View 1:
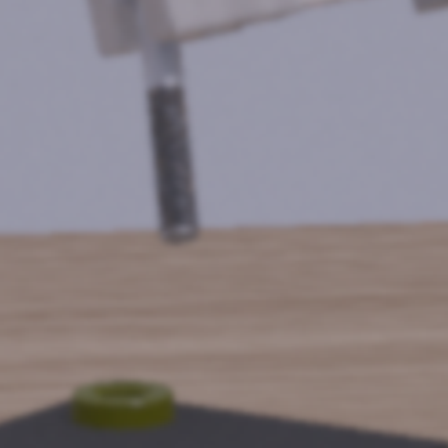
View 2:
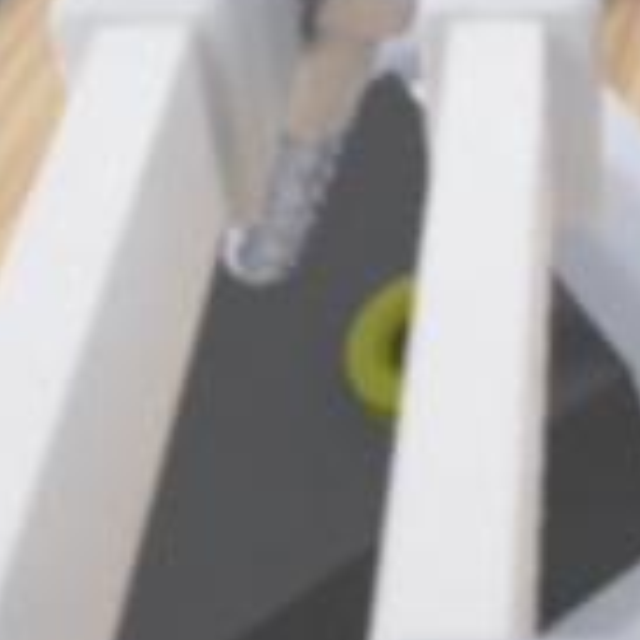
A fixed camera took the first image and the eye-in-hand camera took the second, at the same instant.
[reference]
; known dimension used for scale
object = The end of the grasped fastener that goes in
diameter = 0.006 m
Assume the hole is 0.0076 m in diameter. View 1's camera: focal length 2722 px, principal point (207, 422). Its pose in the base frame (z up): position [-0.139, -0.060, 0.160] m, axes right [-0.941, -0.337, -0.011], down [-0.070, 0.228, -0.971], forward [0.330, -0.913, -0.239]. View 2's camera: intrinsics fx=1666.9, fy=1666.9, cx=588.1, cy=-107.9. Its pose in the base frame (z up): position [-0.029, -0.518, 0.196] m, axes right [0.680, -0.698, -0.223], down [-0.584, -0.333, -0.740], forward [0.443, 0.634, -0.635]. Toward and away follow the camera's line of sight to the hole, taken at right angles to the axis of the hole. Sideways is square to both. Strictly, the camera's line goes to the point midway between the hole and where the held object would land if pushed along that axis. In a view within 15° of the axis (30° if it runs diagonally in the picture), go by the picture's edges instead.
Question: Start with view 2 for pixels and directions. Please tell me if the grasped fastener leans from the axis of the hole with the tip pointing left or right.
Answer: Left
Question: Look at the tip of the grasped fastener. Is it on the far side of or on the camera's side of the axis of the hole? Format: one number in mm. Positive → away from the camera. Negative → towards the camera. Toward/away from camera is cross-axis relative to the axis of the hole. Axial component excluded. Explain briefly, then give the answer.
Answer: View 2: tip at (260, 251), hole at (423, 334)
View 1: tip at (180, 237), hole at (122, 390)
Let g be the gap along the axis, d the offset away from view 2's camera, and s the offset to the right in view 2
s ≈ -9.0 mm
In view 2 it looks 12.3 mm out along the axis: 0.63 g + 0.78 d + 0.03 s = 12.3
In view 1 it looks 22.0 mm out along the axis: 0.97 g - 0.18 d + 0.14 s = 22.0
Solving: g = 23.5 mm, d = -2.8 mm
Answer: -2.8
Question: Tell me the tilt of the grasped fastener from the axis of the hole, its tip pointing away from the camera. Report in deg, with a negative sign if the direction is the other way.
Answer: 24
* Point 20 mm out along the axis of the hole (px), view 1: (120, 257)
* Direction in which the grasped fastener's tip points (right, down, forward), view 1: [0.09, 0.95, -0.31]
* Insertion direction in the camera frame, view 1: [0.01, 0.97, 0.24]
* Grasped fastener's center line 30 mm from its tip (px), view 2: (333, 51)
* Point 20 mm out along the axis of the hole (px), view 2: (357, 202)
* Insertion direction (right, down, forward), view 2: [0.22, 0.74, 0.63]
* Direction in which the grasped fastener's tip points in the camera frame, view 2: [-0.31, 0.62, 0.72]
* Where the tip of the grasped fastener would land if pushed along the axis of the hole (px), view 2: (349, 406)
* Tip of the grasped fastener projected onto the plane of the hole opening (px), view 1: (182, 395)
